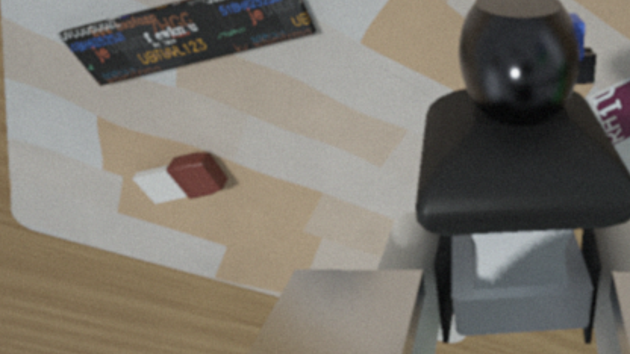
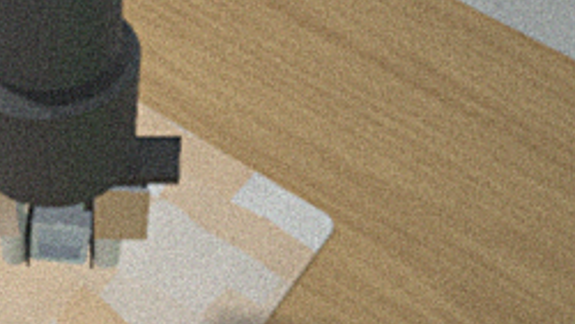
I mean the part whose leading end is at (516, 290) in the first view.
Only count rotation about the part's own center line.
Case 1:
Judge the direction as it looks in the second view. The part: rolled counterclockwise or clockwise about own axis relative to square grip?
Clockwise
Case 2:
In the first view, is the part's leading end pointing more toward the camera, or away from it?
Away
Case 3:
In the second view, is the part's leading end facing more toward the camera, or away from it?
Toward
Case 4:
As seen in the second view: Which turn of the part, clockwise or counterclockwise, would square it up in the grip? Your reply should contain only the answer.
Counterclockwise
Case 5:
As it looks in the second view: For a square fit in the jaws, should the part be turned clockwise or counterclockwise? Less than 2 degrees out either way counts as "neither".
Counterclockwise
